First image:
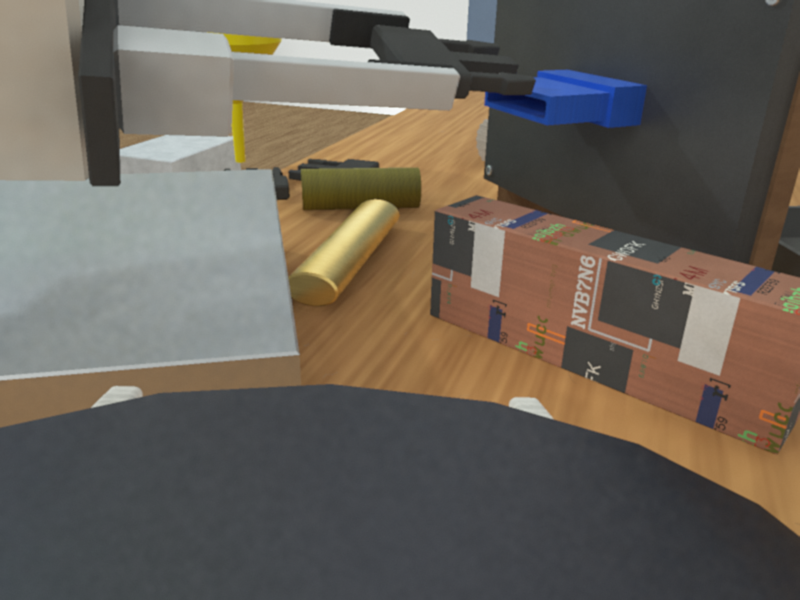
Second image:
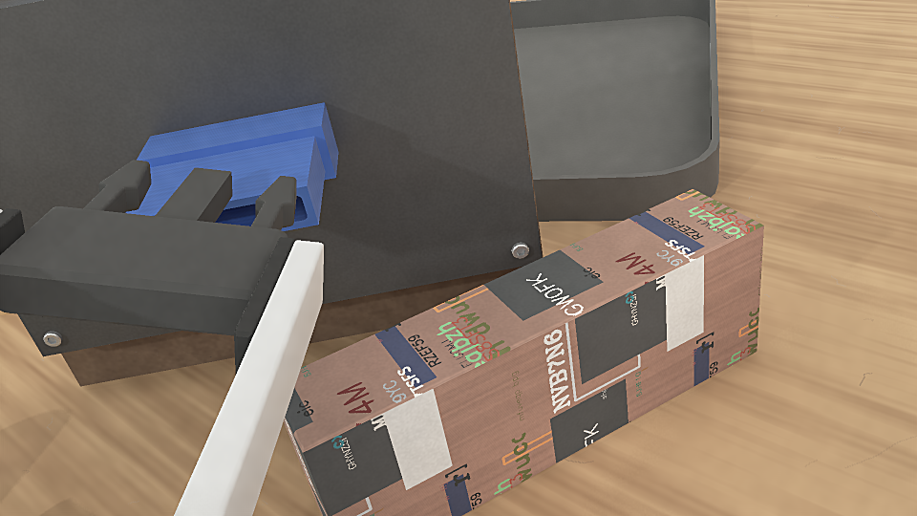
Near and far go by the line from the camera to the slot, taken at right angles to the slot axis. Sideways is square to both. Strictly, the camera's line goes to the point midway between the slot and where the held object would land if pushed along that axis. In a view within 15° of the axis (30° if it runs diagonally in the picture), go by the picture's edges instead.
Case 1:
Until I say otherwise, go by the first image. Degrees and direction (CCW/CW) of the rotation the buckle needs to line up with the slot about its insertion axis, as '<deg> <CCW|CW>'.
16 CCW
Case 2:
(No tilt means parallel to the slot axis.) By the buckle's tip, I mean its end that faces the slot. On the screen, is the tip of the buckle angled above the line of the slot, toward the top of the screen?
No
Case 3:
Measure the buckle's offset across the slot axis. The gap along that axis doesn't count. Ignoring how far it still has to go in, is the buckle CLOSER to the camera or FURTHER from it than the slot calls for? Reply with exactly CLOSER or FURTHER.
CLOSER
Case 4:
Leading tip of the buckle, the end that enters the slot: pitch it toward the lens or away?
Away
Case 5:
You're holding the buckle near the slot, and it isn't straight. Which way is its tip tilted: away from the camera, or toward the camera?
toward
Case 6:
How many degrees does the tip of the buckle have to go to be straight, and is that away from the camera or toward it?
5°, away from the camera
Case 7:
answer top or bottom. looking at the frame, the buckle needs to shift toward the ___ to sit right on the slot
bottom
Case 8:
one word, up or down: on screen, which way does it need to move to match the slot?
down
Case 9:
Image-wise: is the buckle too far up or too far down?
Too far up
